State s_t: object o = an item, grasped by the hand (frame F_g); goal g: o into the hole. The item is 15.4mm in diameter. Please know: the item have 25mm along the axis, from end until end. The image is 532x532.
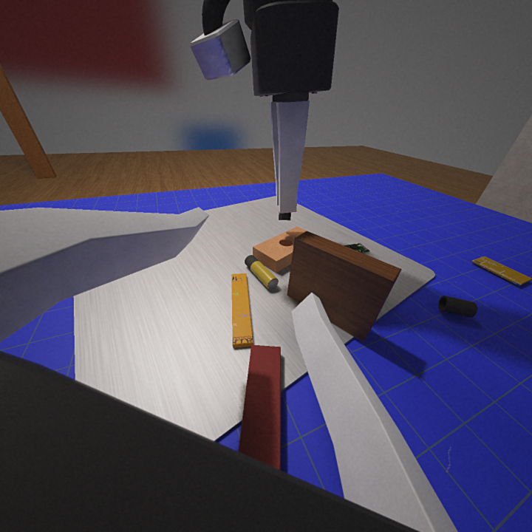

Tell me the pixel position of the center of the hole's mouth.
(286, 242)
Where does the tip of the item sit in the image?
(284, 220)
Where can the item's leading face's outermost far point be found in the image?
(284, 220)
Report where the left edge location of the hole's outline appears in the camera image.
(279, 241)
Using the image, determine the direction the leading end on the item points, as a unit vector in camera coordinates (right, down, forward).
[-0.03, 0.98, 0.21]
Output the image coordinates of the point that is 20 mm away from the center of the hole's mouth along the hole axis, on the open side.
(287, 228)
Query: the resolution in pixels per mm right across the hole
0.8
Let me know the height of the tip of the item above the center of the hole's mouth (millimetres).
22.8 mm
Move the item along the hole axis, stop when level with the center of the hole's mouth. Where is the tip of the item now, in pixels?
(283, 236)
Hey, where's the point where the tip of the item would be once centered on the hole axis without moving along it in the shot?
(287, 226)
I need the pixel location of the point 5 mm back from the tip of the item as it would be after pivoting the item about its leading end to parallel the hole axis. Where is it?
(284, 216)
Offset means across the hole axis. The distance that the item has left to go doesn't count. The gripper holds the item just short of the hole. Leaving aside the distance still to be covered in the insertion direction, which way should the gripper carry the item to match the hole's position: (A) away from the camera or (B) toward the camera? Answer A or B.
B
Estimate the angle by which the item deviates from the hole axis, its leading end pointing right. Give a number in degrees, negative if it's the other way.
2.9
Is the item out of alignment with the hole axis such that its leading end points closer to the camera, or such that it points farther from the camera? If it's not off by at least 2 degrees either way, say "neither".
Closer
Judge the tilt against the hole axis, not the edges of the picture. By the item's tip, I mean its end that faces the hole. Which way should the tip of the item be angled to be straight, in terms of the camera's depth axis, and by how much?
Away from the camera, 24.6°
